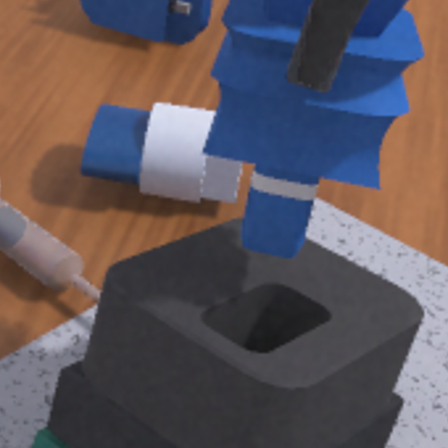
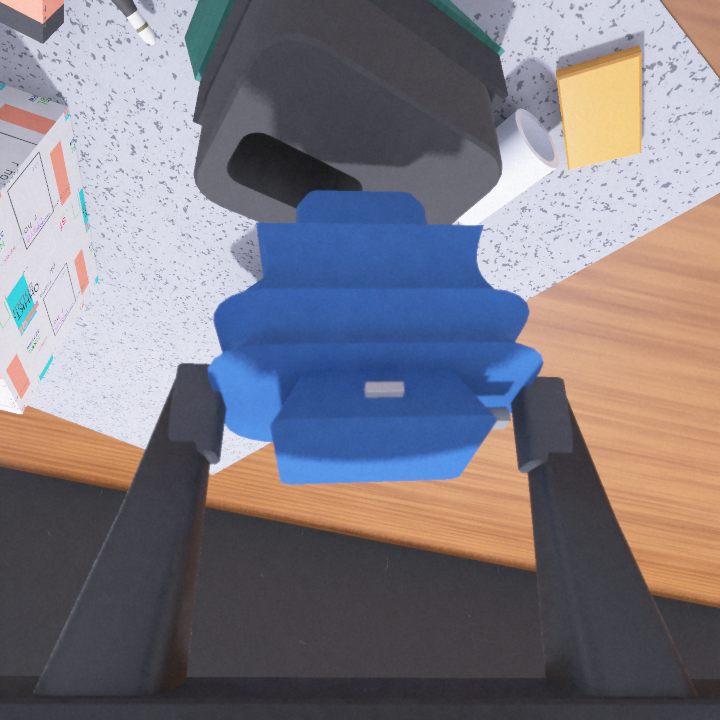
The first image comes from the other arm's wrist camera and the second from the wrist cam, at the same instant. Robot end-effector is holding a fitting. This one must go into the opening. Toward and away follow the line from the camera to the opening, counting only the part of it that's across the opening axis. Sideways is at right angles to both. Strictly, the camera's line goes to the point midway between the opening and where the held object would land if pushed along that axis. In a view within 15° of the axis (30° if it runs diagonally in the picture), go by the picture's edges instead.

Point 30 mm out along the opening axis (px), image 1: (310,185)
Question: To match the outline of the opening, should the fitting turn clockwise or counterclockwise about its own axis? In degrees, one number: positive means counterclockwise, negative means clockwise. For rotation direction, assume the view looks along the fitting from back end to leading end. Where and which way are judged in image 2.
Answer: -30
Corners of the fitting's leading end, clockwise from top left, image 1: (248,207), (298,217), (295,260), (241,248)
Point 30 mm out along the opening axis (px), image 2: (290,285)
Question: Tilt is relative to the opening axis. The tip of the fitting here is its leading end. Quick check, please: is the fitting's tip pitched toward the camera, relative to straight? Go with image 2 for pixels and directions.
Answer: No
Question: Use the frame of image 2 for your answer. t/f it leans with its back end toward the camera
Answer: true
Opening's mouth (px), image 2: (296,180)
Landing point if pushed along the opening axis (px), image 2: (358,171)
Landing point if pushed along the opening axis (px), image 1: (255,279)
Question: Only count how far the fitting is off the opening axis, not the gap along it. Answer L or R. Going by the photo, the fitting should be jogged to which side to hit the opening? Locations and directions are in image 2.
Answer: L
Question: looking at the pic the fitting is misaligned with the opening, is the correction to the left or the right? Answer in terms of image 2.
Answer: to the left
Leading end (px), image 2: (359,210)
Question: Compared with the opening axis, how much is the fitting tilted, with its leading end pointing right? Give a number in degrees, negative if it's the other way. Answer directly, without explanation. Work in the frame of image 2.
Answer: -2
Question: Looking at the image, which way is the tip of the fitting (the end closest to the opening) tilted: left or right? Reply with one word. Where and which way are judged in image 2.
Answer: left
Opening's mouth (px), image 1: (267,315)
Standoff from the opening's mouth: 11.8 mm
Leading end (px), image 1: (270,232)
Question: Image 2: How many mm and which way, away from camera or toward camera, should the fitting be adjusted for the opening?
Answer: 3.4 mm away from the camera.
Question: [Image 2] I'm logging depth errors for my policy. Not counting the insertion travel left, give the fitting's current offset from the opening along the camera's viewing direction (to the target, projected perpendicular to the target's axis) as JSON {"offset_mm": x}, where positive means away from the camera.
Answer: {"offset_mm": -3.4}
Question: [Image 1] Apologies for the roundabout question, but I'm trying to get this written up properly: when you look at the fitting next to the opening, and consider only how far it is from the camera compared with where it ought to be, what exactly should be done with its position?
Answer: Move it closer to the camera
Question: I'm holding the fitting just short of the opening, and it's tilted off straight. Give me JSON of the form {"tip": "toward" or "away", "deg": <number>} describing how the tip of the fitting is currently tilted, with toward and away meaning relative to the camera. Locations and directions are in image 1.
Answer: {"tip": "toward", "deg": 2}
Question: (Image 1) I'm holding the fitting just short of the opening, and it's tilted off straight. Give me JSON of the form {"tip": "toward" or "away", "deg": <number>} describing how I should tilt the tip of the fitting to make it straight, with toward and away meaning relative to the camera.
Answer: {"tip": "away", "deg": 2}
